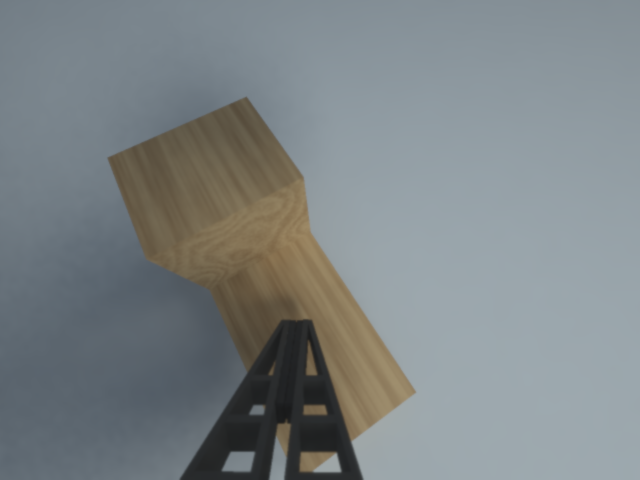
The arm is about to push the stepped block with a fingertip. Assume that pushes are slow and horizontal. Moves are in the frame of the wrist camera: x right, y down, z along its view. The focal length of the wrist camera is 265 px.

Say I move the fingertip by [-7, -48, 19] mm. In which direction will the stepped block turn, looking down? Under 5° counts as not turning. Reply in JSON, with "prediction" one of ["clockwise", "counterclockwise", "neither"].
{"prediction": "counterclockwise"}
